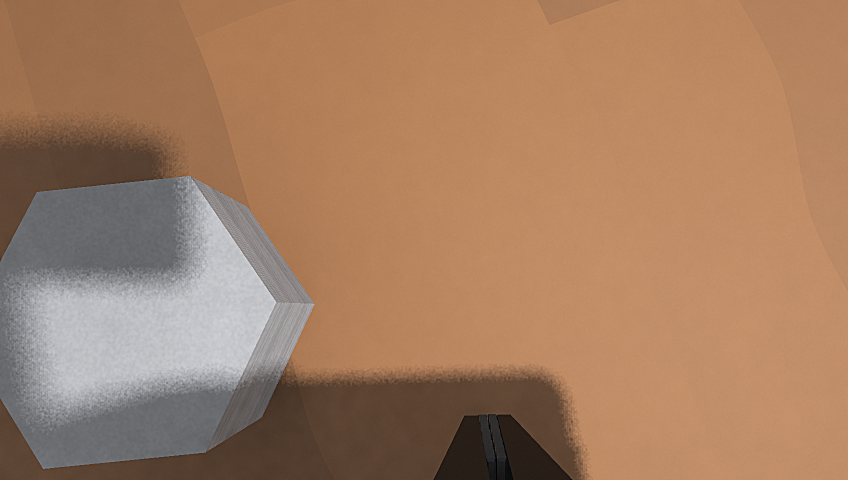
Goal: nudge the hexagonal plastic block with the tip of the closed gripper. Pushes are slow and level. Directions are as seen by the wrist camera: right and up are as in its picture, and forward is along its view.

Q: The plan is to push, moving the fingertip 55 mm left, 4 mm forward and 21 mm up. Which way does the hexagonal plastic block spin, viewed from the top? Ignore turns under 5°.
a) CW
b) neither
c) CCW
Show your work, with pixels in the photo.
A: The push goes from [487, 448] to [238, 346].
In the photo, it goes mostly left.
The center of mass is at [161, 317]. Projected to the push's height, it's at [172, 316].
The push's line passes through the center of mass.
Pushing left, through the center of mass, slides it with almost no turn.
Answer: b
